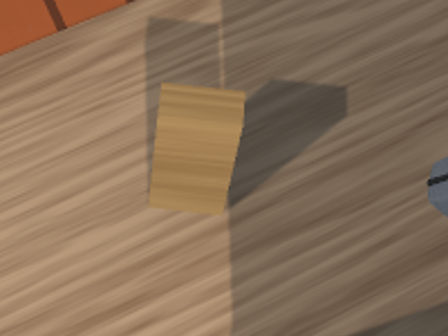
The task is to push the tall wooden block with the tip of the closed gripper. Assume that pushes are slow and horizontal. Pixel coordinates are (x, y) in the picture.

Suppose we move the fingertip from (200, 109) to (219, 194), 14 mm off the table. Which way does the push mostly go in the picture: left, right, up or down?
down

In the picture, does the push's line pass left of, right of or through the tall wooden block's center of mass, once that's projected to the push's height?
Right of it

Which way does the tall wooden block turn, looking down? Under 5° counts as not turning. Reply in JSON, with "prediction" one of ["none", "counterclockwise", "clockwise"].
{"prediction": "clockwise"}
